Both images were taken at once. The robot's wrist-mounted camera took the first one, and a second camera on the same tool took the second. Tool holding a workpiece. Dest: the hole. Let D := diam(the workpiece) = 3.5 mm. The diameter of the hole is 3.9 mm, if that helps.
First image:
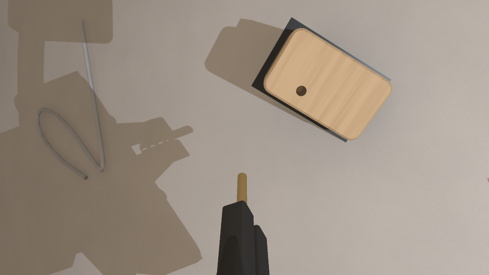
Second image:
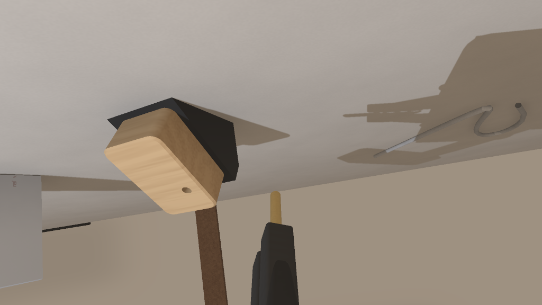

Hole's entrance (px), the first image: (301, 90)
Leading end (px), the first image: (242, 175)
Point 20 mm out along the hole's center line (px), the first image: (308, 98)
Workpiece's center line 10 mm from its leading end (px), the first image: (242, 193)
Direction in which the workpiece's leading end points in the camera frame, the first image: [0.00, -0.52, 0.86]
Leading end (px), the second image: (275, 194)
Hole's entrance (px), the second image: (186, 190)
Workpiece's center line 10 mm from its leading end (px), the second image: (275, 213)
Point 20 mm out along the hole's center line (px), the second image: (171, 234)
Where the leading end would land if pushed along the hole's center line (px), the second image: (277, 176)
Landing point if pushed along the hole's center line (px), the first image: (243, 168)
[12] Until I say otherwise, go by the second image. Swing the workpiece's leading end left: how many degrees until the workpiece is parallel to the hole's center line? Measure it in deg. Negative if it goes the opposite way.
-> -2.3
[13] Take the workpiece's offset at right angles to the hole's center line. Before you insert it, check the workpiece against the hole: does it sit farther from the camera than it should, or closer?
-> Closer
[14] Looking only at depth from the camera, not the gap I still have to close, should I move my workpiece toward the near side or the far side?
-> Toward the far side.
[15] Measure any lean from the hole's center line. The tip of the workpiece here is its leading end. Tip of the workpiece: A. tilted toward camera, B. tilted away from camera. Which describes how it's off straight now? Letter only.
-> B
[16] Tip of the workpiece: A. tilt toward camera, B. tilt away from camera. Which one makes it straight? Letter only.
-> A
